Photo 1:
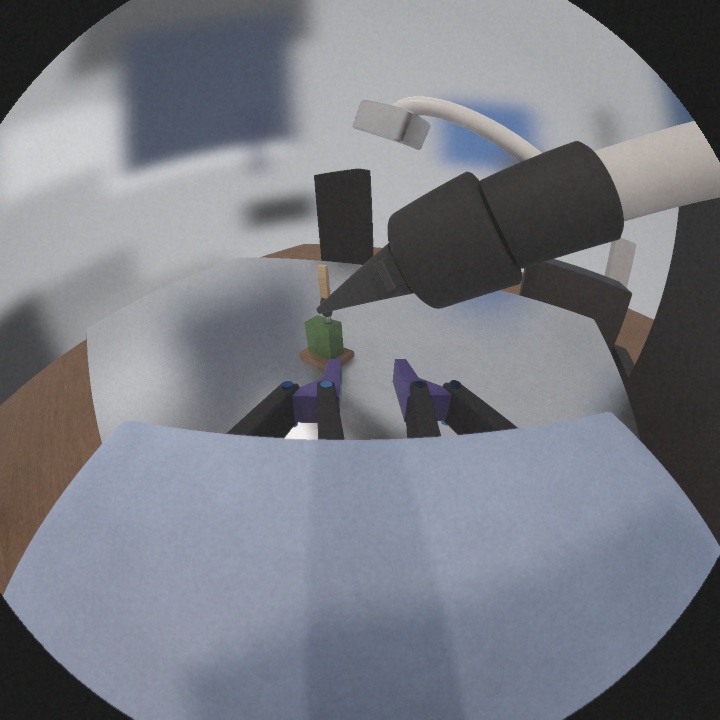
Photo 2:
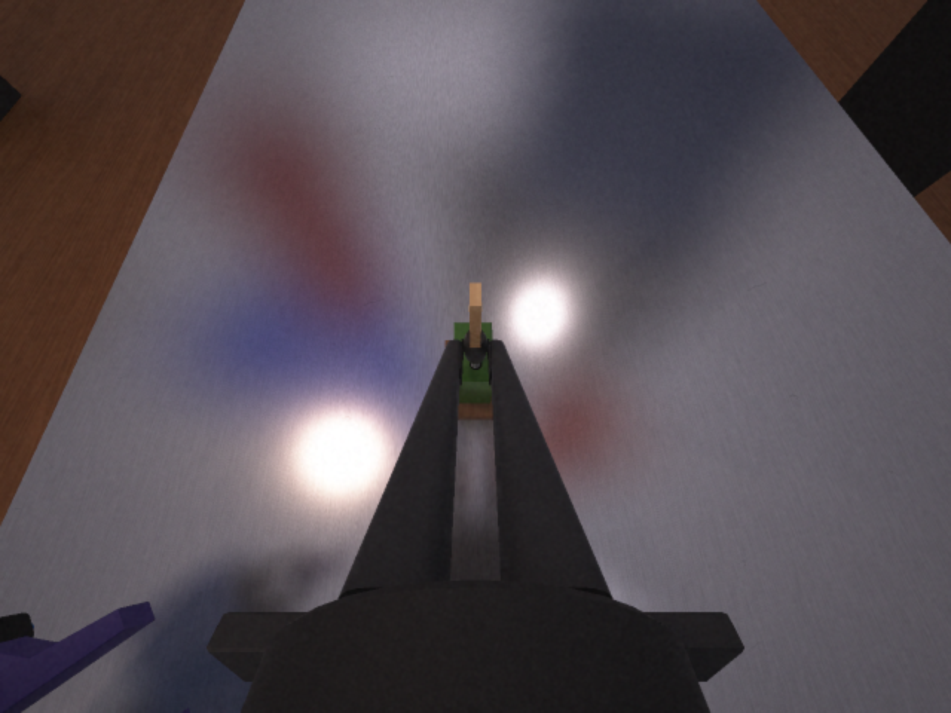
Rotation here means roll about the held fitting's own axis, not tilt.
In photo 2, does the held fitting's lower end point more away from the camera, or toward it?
away
